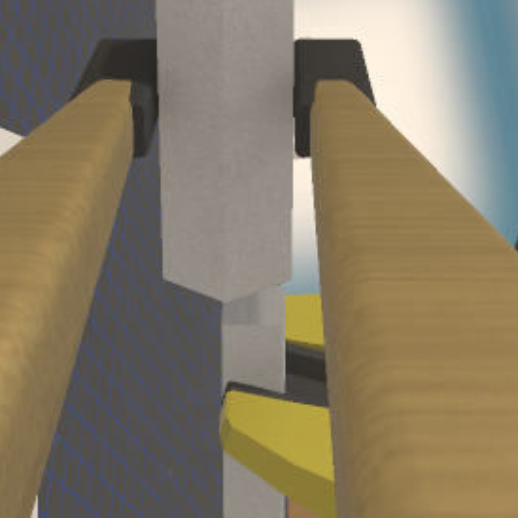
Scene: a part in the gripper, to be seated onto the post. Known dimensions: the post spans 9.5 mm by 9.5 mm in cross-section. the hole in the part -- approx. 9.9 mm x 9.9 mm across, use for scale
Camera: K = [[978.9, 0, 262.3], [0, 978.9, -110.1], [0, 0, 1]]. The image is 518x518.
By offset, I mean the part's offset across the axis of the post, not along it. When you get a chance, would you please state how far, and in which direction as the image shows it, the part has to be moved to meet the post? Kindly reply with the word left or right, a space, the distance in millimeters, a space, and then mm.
right 3.7 mm

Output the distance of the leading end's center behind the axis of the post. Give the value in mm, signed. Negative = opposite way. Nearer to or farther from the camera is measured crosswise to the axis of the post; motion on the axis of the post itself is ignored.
0.0

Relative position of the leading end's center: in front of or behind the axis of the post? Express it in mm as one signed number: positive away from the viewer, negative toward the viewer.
0.0
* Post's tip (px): (253, 304)
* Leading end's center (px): (229, 258)
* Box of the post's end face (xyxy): [221, 285, 285, 325]
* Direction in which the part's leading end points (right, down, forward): [0.00, 0.97, 0.23]
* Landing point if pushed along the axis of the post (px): (229, 305)
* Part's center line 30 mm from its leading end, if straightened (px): (227, 73)
